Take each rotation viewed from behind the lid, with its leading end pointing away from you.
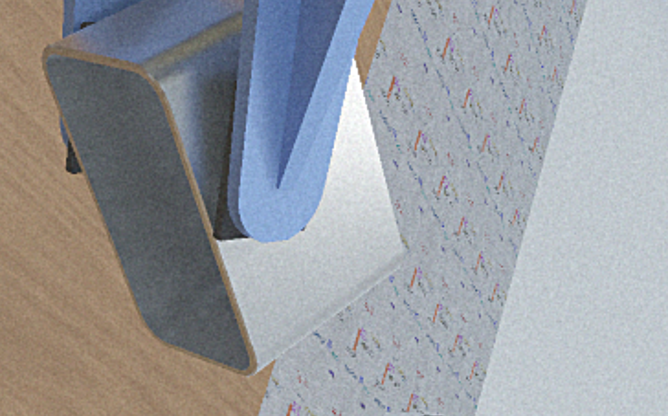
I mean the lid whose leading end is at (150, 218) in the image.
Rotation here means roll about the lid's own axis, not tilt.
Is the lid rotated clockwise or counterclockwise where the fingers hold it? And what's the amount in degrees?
clockwise, 8°
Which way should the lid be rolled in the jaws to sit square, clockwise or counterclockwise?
counterclockwise
